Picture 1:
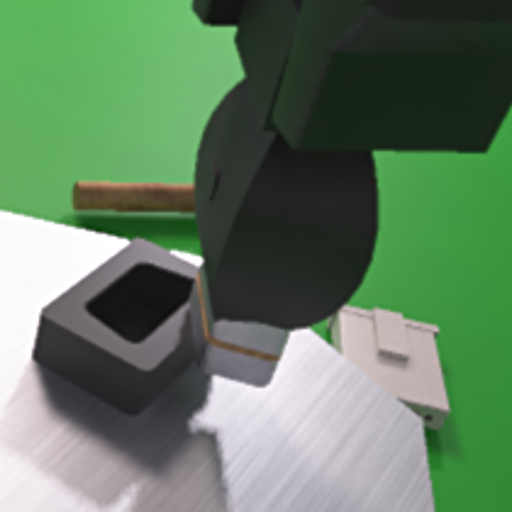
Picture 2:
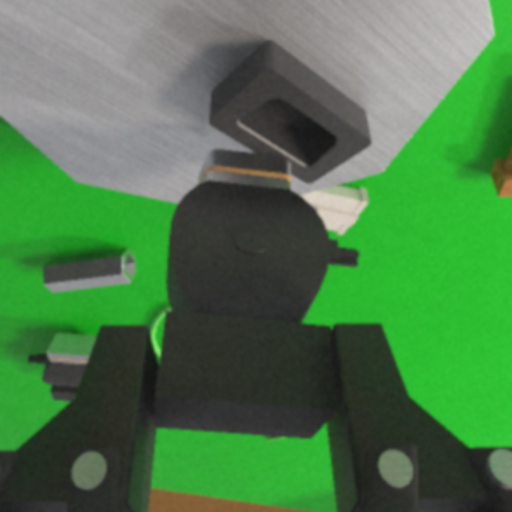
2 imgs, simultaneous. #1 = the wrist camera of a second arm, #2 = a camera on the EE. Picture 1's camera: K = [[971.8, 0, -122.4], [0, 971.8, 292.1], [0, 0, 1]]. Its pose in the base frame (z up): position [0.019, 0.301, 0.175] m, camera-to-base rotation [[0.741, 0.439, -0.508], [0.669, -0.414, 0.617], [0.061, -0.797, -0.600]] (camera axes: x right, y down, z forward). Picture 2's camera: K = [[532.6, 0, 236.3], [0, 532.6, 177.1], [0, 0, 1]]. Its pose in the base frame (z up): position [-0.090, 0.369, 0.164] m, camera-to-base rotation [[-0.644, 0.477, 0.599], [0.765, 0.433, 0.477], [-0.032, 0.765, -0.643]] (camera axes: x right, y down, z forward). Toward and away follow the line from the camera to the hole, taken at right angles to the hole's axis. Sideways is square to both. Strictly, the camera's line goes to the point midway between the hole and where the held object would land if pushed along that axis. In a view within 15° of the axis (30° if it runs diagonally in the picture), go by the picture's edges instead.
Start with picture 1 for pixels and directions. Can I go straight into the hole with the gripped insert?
Not yet. Turn the gripped insert 32 degrees clockwise, as seen from its back end. Move the gripped insert 14.4 mm left and 4.8 mm farther from the camera. Then push it straight in.
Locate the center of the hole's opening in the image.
x=142, y=298
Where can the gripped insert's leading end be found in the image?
x=225, y=339
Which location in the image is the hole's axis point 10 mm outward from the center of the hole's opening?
x=156, y=249
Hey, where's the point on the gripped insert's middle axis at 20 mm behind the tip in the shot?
x=262, y=235
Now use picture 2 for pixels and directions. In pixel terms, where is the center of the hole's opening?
x=291, y=133
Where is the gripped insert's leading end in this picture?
x=246, y=166
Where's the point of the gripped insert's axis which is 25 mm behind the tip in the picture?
x=244, y=255
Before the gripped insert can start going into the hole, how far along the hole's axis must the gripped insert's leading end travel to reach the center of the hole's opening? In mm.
0.2 mm
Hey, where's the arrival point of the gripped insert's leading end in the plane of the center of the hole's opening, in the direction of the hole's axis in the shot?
x=246, y=165
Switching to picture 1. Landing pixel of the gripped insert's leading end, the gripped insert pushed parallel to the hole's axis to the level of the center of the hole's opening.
x=225, y=340
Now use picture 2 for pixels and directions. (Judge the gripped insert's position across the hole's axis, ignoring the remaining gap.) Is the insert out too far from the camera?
Yes
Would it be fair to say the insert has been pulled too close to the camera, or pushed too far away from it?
pushed
